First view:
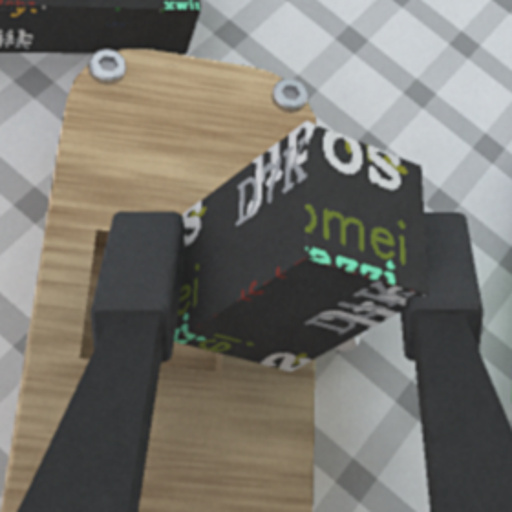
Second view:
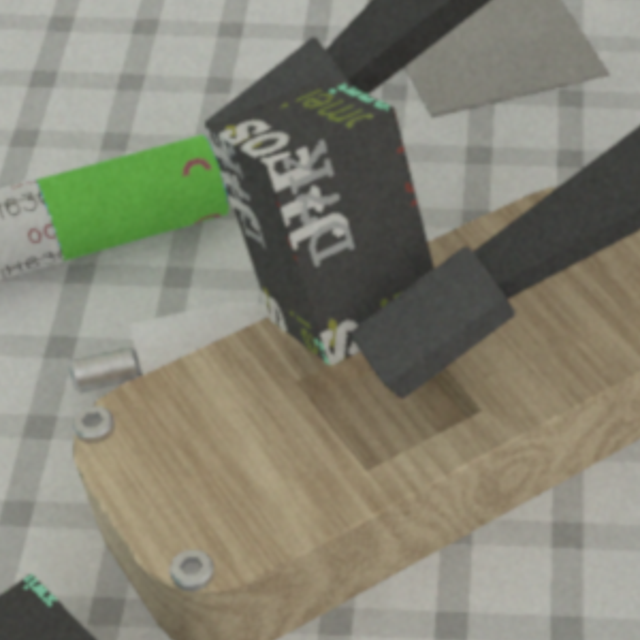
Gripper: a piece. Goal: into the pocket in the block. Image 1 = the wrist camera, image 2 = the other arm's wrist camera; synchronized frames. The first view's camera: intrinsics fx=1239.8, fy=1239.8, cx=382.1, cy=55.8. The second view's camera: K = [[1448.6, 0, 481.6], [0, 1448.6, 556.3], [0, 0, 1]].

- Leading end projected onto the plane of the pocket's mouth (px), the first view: (224, 314)
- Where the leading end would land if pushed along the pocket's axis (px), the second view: (359, 350)
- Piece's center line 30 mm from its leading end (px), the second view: (300, 124)
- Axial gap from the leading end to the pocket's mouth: 7.6 mm
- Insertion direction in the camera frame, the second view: [-0.01, 0.55, 0.83]
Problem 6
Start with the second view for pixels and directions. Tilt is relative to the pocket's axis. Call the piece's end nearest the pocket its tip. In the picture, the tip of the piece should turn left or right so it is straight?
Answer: left
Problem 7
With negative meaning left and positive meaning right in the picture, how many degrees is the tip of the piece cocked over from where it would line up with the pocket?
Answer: 10°
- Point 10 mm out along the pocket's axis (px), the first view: (169, 270)
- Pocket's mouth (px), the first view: (157, 299)
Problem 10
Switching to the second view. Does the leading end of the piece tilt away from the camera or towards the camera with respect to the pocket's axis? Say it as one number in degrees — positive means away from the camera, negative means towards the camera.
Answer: -18
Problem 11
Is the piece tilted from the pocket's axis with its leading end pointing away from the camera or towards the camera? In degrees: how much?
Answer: Towards, 18°
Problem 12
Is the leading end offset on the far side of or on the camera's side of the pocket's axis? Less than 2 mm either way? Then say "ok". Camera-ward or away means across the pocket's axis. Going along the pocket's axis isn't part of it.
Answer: Far side
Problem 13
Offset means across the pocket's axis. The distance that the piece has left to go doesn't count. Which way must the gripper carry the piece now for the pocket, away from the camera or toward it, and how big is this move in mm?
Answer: Toward the camera, 9.4 mm.
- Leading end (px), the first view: (235, 293)
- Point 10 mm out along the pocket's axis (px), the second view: (385, 351)
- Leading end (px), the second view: (356, 316)
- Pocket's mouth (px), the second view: (388, 396)
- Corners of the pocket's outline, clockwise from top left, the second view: (295, 381), (408, 325), (482, 410), (366, 471)
